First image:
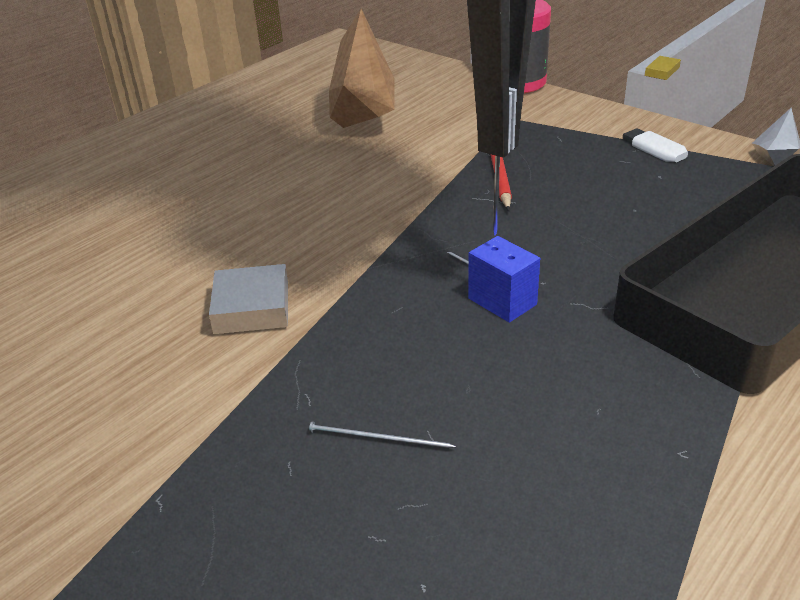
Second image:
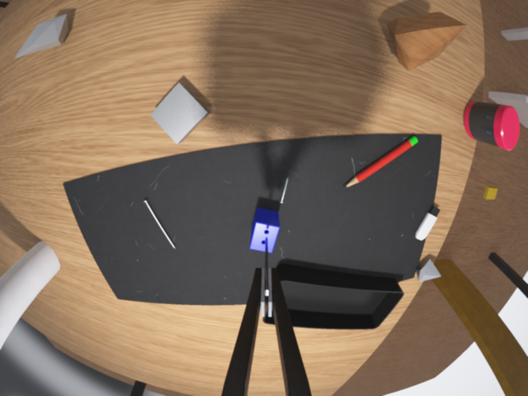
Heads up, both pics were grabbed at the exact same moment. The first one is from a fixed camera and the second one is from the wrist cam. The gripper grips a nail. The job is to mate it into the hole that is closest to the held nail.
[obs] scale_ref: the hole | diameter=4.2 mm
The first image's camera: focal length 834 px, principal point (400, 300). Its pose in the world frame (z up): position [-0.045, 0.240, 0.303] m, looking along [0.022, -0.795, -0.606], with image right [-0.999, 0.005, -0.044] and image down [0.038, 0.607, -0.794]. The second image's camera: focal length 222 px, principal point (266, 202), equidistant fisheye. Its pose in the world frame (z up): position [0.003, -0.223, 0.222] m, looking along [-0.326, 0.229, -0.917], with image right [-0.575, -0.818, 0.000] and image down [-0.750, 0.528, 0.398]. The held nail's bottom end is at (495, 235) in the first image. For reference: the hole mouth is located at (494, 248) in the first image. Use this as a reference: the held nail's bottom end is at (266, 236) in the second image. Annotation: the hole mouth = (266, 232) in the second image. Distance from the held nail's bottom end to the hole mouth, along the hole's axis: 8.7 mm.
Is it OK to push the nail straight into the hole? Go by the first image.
Yes. It's lined up and straight, so slide it straight in.
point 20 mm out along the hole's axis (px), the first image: (495, 218)
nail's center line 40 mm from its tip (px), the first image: (497, 173)
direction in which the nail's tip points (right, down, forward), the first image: [0.04, 0.79, 0.61]
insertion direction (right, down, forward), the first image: [0.04, 0.79, 0.61]
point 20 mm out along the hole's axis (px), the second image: (266, 243)
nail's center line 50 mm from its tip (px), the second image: (266, 271)
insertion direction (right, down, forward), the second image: [0.00, -0.40, 0.92]
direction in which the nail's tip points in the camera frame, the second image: [0.00, -0.40, 0.92]
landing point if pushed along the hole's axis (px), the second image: (266, 232)
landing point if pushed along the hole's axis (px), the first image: (494, 248)
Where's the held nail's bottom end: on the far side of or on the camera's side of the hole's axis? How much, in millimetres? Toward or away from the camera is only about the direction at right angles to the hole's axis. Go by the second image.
0 mm
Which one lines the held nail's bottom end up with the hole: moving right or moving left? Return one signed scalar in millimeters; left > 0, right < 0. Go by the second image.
0
